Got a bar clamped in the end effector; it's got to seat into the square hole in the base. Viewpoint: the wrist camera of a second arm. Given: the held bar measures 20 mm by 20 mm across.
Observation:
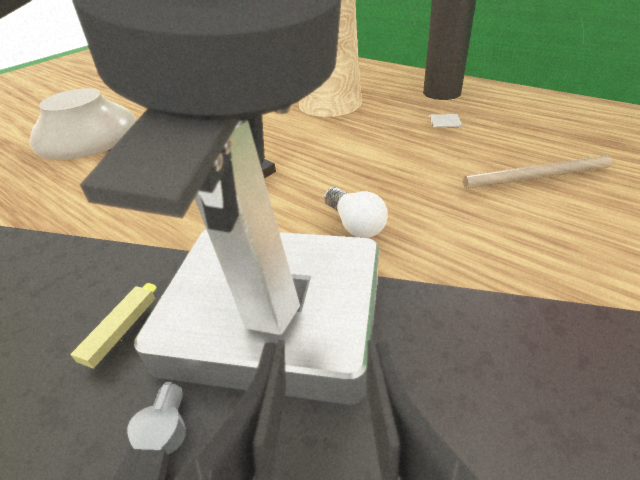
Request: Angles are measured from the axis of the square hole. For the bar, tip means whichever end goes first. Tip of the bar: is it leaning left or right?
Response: Right.

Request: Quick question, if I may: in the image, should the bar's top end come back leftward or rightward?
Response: It should come back 5° rightward.

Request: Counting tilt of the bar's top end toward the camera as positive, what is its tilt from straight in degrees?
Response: -10°

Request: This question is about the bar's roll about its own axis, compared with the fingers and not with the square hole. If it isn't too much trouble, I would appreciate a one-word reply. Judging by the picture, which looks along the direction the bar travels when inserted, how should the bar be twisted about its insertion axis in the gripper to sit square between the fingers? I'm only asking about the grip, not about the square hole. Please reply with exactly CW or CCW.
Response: CCW

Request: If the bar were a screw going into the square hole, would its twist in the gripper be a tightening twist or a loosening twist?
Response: It would be a tightening twist of 10 degrees.

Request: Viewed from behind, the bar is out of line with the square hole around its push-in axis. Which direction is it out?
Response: Clockwise

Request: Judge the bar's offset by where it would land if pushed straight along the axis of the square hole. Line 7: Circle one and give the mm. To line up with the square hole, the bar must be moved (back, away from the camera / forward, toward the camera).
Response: Back, away from the camera, 17 mm

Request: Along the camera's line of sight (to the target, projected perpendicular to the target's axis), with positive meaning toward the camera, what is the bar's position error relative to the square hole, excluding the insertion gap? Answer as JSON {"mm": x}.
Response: {"mm": 17}

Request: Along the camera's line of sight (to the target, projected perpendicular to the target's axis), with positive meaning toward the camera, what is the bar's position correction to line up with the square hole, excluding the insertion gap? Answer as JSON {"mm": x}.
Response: {"mm": -17}

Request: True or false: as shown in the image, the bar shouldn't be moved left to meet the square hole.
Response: True
